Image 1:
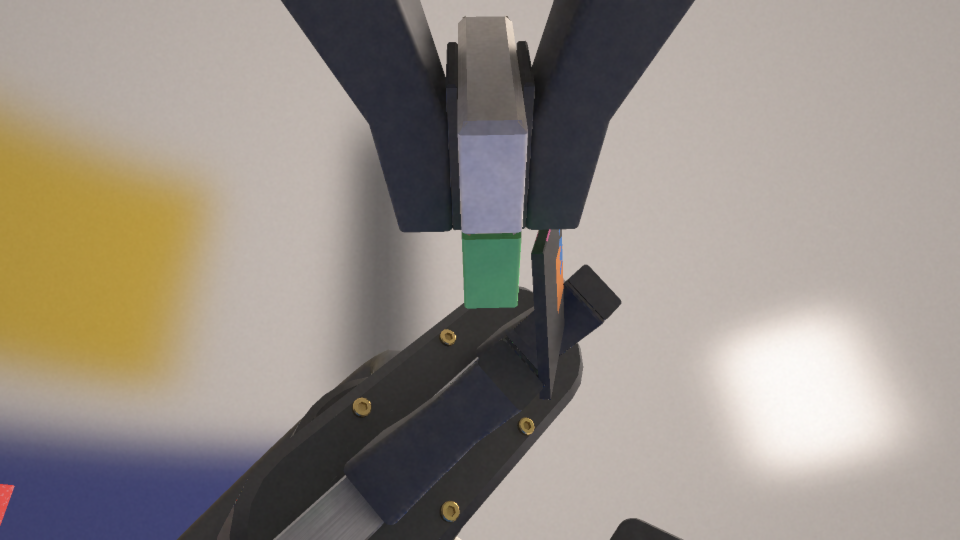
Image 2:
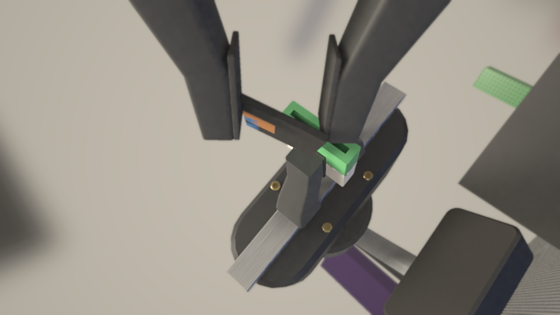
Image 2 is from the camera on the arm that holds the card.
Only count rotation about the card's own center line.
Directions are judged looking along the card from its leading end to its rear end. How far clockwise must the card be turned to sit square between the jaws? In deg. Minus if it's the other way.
25
